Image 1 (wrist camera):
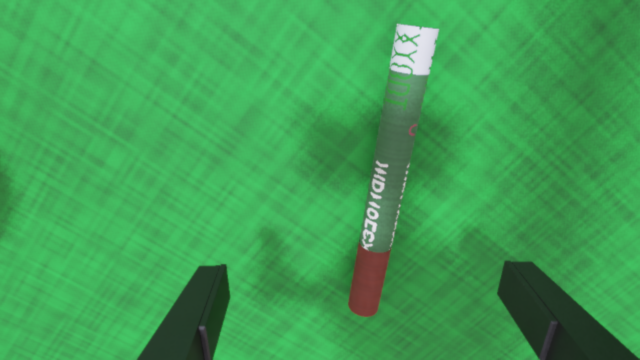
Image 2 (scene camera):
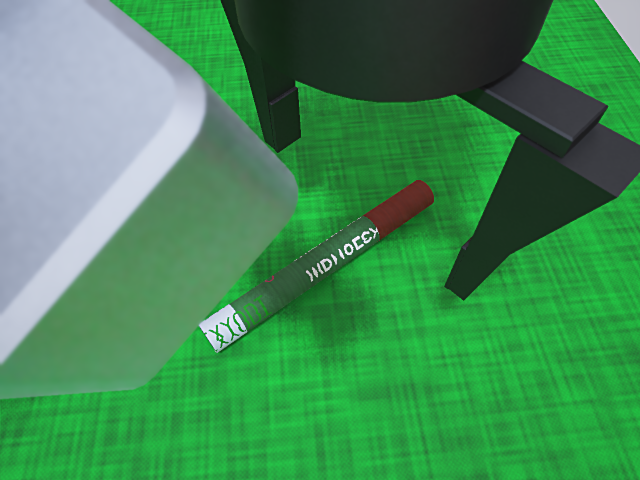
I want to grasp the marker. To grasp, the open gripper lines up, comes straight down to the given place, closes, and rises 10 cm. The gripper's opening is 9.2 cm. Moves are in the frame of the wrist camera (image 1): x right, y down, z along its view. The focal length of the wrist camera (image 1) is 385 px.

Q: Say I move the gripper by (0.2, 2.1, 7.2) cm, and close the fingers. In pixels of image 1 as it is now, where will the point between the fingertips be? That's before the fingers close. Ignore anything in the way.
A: (352, 283)

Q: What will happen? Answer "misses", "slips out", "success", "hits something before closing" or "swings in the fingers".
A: success

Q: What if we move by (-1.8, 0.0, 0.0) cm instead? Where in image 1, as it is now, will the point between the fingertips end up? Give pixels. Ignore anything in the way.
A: (312, 278)

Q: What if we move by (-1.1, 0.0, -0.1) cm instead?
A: (332, 279)
